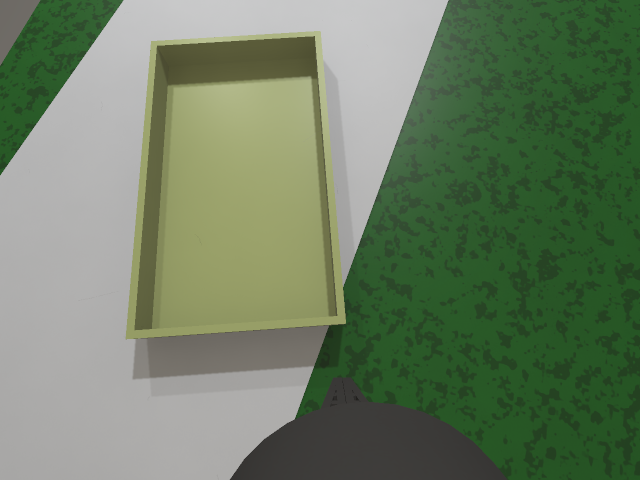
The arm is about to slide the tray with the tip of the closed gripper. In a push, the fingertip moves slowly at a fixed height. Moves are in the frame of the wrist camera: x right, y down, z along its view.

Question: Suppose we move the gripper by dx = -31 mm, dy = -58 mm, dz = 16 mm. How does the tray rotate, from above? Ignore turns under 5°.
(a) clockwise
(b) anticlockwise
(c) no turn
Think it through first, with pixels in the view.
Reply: The push goes from (342, 384) to (283, 265).
In the view, it goes mostly up.
The center of mass is at (242, 176). Projected to the push's height, it's at (240, 172).
The push's line passes through the center of mass.
Pushing up, through the center of mass, slides it with almost no turn.
Answer: c

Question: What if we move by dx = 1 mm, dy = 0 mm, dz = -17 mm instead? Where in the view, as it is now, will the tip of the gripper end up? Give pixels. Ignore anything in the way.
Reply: (346, 400)
